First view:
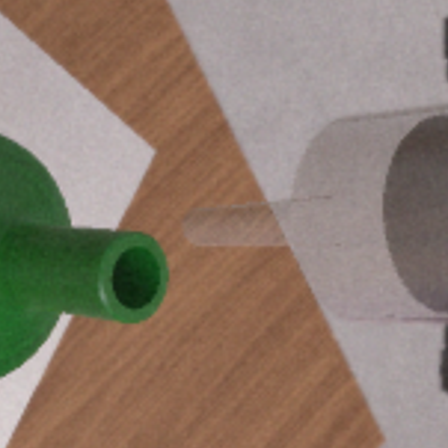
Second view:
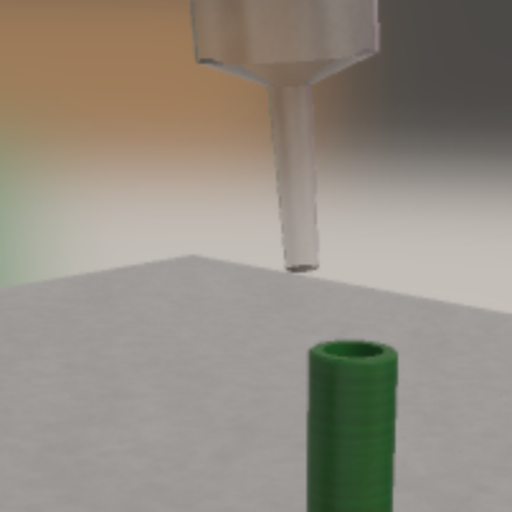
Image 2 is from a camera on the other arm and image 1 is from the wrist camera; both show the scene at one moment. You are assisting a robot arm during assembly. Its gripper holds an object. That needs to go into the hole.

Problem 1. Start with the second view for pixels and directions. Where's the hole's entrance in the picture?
(353, 349)
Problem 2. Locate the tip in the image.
(302, 268)
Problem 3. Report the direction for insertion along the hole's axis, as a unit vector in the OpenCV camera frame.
[-0.03, 0.92, 0.39]
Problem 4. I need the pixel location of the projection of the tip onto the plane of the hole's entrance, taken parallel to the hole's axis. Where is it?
(301, 352)
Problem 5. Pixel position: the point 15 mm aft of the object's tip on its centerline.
(292, 134)
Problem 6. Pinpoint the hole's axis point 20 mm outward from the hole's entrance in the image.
(357, 178)
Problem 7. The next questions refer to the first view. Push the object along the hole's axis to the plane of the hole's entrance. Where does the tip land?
(136, 222)
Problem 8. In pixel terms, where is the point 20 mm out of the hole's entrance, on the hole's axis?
(262, 292)
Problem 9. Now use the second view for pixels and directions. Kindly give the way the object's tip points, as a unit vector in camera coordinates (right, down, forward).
[0.05, 0.91, 0.40]
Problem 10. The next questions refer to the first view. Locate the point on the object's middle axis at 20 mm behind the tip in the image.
(336, 219)
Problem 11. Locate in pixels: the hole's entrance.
(136, 277)
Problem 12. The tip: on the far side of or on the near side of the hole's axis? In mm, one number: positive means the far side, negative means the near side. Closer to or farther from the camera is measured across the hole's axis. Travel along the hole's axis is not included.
-0.8
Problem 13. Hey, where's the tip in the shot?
(195, 226)
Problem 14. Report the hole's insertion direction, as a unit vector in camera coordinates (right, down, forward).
[-0.55, -0.04, 0.83]
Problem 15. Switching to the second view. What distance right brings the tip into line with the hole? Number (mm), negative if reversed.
6.2
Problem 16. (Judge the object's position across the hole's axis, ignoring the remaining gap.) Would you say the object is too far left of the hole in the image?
Yes
